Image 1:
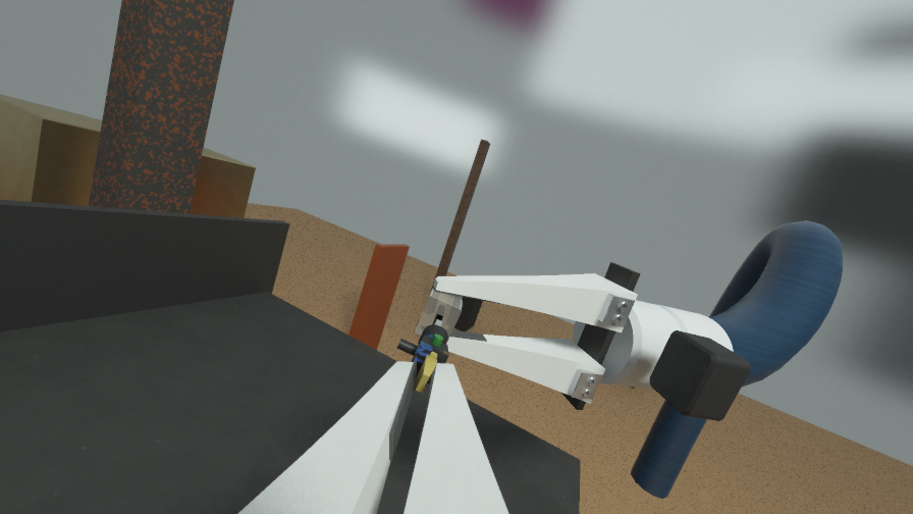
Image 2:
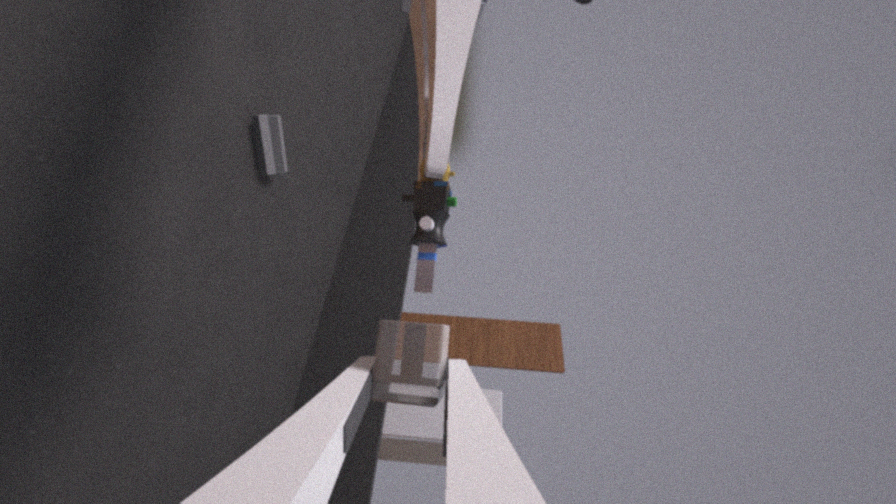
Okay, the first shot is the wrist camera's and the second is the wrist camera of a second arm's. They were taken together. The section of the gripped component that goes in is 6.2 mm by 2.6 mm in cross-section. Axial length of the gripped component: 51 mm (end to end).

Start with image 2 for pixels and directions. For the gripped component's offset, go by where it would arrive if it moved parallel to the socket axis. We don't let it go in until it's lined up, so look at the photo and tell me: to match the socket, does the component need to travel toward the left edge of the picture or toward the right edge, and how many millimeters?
Toward the left edge, 1 mm
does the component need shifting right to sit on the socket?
no
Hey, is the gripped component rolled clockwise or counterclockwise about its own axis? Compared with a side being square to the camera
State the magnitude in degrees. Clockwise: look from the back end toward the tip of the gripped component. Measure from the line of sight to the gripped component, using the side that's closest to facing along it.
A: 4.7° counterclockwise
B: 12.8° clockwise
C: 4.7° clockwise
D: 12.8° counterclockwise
B
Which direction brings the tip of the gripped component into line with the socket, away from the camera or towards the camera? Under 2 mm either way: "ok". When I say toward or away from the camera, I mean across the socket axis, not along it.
ok
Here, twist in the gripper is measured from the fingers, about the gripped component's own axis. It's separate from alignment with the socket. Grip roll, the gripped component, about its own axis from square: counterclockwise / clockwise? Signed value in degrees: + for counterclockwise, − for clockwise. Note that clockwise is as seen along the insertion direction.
-23.2
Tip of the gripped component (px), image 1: (436, 326)
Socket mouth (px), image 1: (437, 321)
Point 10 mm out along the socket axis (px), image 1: (435, 328)
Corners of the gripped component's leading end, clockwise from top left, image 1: (436, 318), (442, 321), (436, 333), (431, 330)
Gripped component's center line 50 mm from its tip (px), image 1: (423, 381)
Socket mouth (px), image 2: (416, 322)
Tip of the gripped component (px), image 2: (423, 292)
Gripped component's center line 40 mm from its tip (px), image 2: (434, 183)
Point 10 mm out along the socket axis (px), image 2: (419, 293)
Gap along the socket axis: 10 mm
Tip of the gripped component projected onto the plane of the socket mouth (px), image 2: (420, 323)
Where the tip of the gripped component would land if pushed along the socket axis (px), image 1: (438, 318)
